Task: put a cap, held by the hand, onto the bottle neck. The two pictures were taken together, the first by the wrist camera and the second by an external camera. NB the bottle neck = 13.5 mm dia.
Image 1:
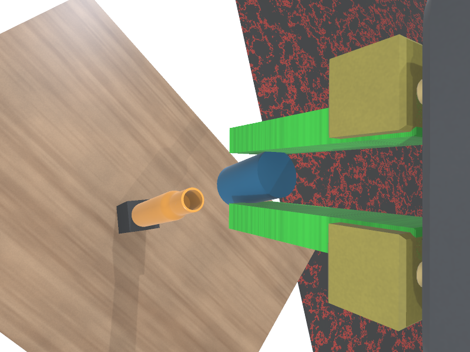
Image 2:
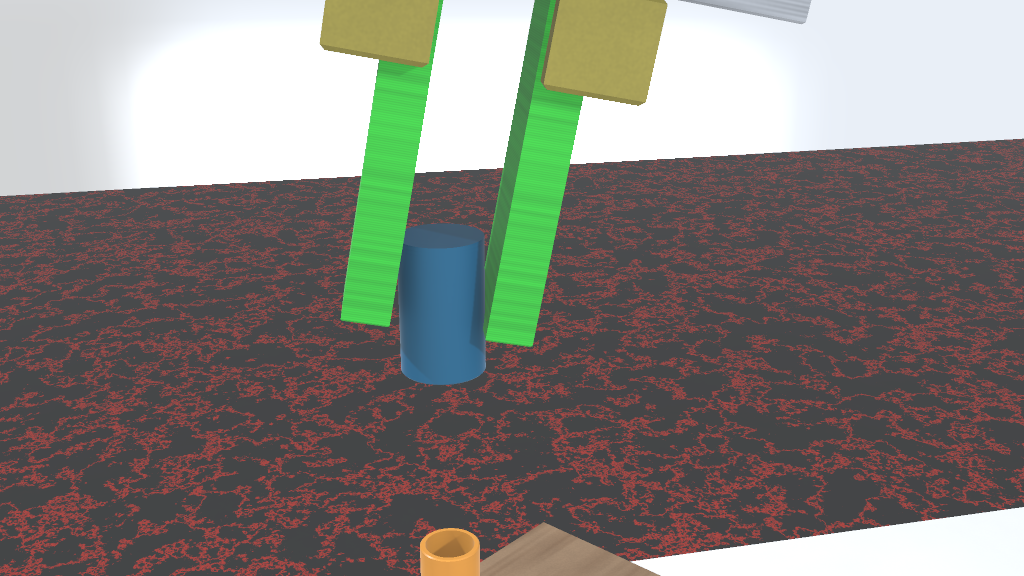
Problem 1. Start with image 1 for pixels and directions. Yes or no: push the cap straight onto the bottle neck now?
Yes. It's lined up and straight, so guide it straight on.
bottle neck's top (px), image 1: [193, 199]
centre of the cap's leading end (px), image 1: [234, 186]
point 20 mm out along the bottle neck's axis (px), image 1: [210, 194]
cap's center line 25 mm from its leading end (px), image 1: [270, 175]
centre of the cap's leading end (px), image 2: [443, 368]
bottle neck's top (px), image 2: [449, 543]
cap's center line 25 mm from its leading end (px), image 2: [440, 255]
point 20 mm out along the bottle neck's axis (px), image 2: [448, 464]
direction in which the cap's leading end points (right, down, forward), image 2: [0.00, 0.94, 0.33]
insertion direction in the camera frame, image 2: [0.00, 0.94, 0.34]
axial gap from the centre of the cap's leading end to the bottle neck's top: 4.30 cm
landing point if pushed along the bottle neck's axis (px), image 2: [447, 543]
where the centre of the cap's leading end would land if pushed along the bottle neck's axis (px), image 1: [193, 198]
